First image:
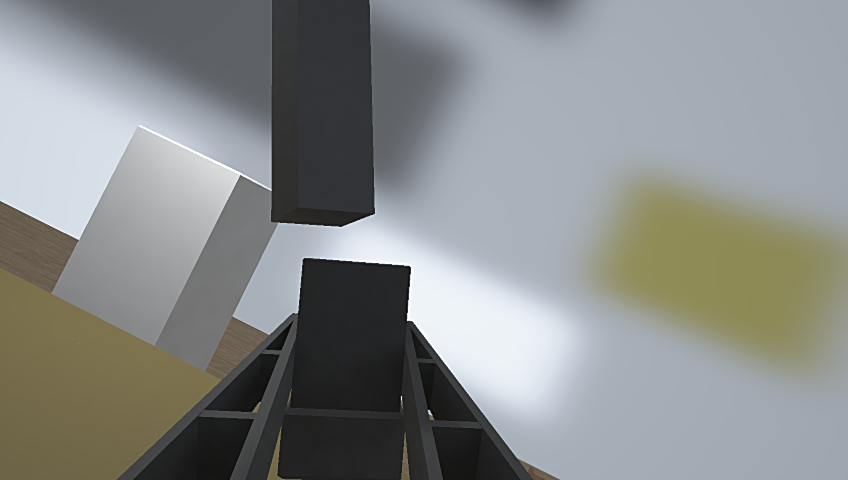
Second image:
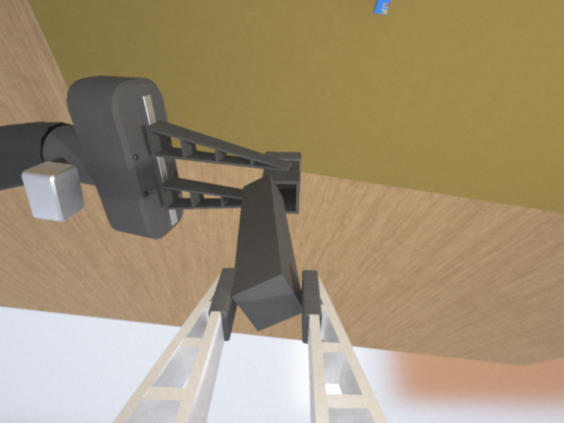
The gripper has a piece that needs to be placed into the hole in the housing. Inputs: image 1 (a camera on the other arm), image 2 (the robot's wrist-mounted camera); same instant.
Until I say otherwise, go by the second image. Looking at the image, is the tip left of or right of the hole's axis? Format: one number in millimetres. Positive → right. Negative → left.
-12.9
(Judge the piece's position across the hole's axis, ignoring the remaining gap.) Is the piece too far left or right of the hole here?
left
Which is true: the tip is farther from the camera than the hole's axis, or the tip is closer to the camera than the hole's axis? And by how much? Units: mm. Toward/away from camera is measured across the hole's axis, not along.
Closer, 8.5 mm
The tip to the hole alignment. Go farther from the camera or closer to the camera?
Farther
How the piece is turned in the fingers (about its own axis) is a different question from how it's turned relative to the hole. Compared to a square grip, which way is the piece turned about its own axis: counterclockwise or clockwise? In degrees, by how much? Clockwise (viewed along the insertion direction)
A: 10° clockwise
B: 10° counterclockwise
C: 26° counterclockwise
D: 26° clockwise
C
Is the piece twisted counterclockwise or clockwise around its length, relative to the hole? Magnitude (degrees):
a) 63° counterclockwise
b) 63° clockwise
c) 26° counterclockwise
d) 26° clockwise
c
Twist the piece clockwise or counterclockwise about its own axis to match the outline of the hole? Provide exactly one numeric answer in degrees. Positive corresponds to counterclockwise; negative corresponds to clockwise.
-26
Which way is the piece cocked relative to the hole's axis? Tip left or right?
Left
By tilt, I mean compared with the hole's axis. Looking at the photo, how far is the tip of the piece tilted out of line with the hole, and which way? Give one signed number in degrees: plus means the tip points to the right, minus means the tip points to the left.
-6°
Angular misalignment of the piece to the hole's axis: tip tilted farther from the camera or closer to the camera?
Farther
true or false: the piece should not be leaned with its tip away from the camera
true
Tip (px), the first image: [322, 218]
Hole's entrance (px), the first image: [357, 261]
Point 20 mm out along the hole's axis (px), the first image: [363, 191]
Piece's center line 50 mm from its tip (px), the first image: [320, 39]
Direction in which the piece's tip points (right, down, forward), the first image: [0.04, 0.99, -0.15]
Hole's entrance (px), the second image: [280, 198]
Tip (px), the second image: [263, 192]
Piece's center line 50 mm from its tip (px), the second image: [265, 227]
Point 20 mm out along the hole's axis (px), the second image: [279, 212]
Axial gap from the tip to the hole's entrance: 10.7 mm
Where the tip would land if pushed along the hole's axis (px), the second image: [264, 185]
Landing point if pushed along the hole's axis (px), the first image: [318, 258]
